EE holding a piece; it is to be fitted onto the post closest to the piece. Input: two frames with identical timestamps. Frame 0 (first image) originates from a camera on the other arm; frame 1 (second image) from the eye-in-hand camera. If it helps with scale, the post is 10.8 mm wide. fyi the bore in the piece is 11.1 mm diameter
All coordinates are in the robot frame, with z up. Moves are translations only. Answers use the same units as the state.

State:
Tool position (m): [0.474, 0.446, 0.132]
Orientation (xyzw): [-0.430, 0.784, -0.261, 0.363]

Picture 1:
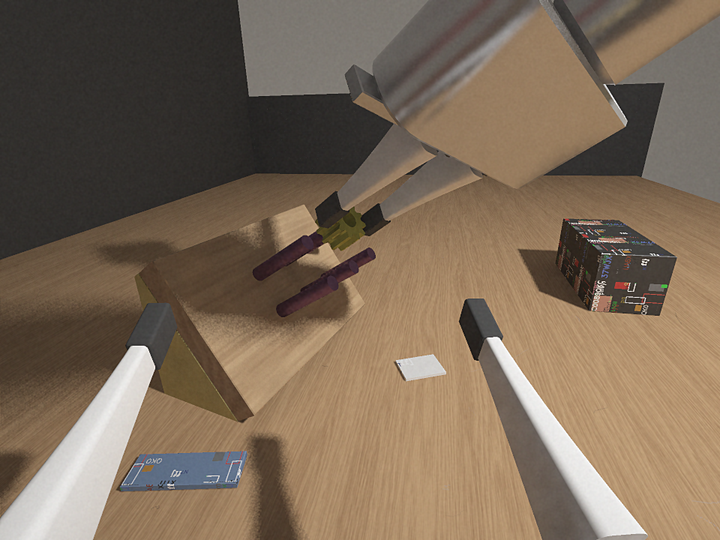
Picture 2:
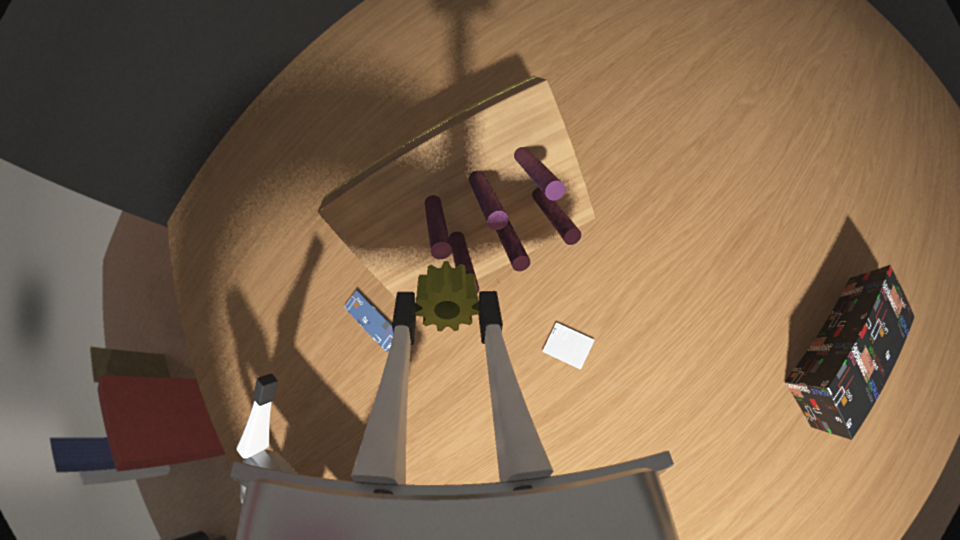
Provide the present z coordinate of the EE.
0.132
